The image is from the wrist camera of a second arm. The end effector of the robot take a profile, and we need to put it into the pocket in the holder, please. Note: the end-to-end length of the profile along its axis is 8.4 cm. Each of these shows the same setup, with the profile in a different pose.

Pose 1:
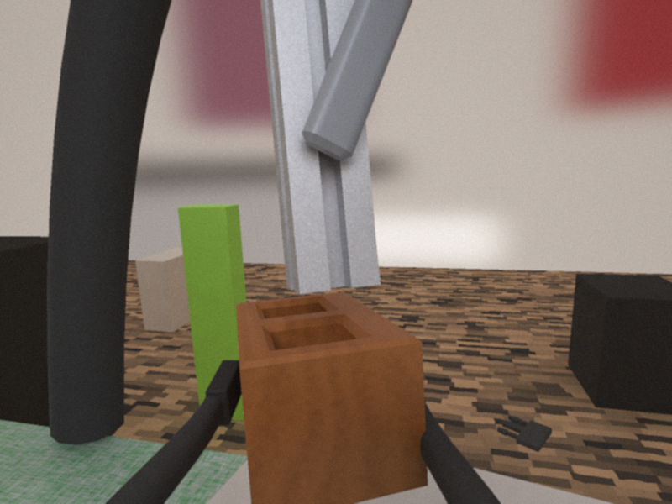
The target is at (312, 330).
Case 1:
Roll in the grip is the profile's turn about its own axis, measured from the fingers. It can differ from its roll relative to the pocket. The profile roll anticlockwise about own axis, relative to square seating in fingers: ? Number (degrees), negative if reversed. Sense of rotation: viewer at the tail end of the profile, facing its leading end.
-5
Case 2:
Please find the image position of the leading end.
(330, 286)
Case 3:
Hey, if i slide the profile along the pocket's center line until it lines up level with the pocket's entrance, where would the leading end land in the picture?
(333, 328)
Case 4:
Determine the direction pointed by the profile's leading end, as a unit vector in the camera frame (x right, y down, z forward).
[0.09, 1.00, 0.00]
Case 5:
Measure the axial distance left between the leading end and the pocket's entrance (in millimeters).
11 mm

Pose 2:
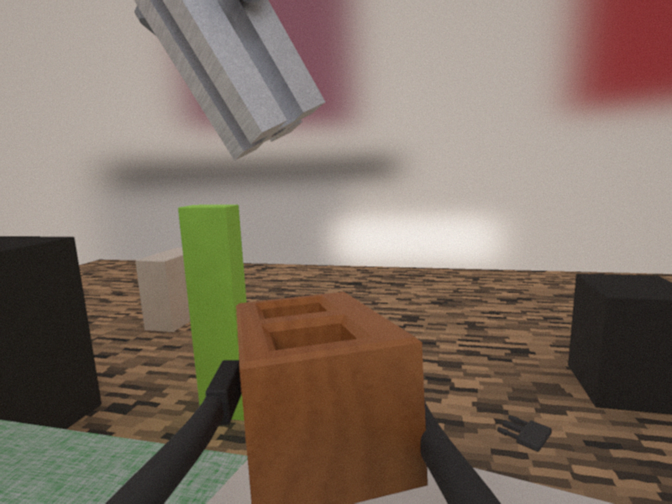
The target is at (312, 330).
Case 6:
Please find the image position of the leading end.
(278, 132)
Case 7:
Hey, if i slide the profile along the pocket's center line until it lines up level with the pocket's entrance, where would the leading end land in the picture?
(292, 329)
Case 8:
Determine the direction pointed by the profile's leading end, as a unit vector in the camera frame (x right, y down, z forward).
[0.51, 0.84, 0.19]
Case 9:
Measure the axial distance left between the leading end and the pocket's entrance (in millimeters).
51 mm

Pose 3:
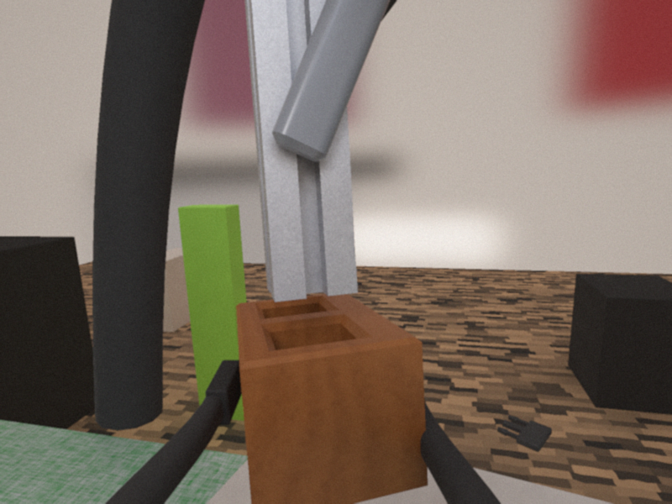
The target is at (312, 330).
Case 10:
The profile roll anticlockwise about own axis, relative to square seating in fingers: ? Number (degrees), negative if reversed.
0
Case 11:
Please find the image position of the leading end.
(309, 290)
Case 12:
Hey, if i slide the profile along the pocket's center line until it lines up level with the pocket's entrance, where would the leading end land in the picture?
(312, 330)
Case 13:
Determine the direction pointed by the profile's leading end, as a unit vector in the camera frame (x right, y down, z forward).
[0.06, 0.99, 0.09]
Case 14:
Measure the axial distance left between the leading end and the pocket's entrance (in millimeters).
11 mm

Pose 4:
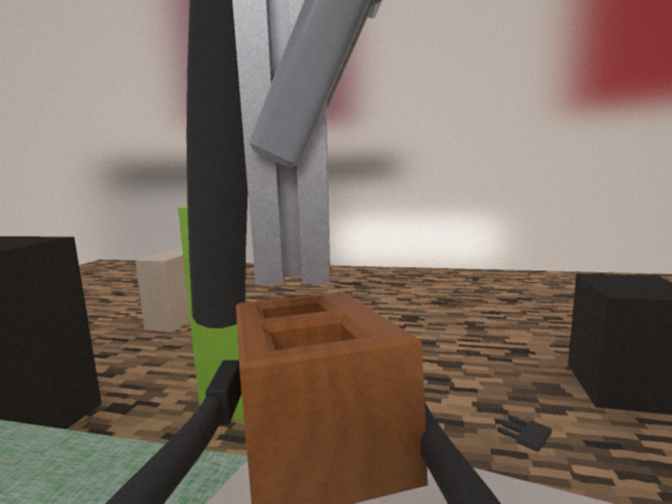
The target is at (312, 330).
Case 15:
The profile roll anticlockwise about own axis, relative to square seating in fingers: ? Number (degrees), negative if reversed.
0
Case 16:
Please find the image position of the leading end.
(295, 271)
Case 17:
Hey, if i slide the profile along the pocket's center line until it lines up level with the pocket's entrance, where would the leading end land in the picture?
(299, 317)
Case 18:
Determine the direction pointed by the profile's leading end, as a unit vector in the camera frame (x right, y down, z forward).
[0.02, 0.96, 0.28]
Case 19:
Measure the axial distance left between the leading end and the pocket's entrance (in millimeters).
14 mm
